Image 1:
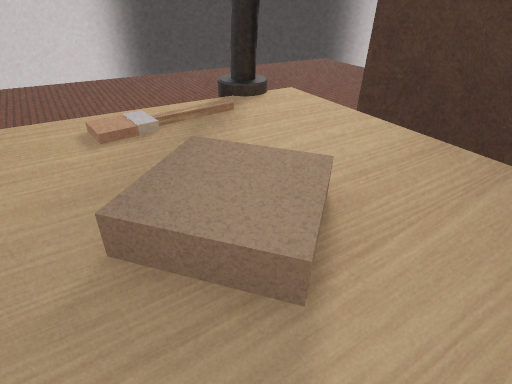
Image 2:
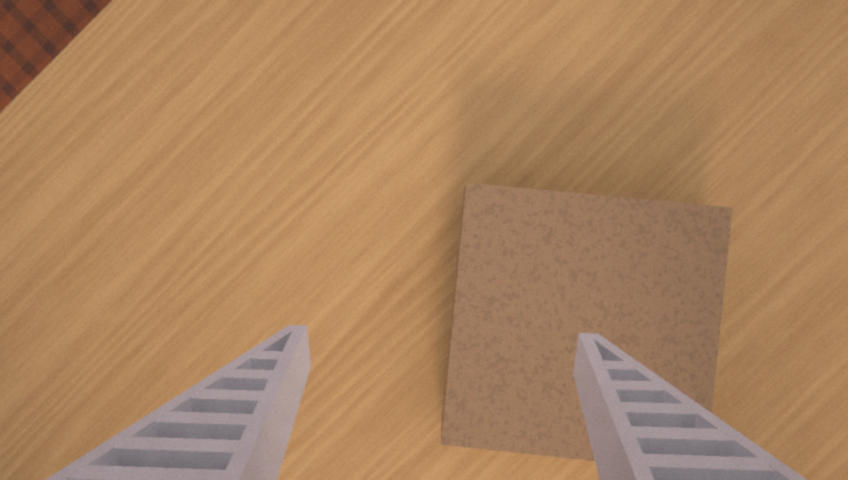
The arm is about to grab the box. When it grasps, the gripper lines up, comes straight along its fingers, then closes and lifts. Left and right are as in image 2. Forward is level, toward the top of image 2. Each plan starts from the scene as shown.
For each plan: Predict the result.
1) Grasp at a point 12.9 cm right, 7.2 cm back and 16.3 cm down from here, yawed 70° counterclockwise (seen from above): It slips out as the fingers close.
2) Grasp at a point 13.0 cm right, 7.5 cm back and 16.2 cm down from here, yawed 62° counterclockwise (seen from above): It slips out as the fingers close.
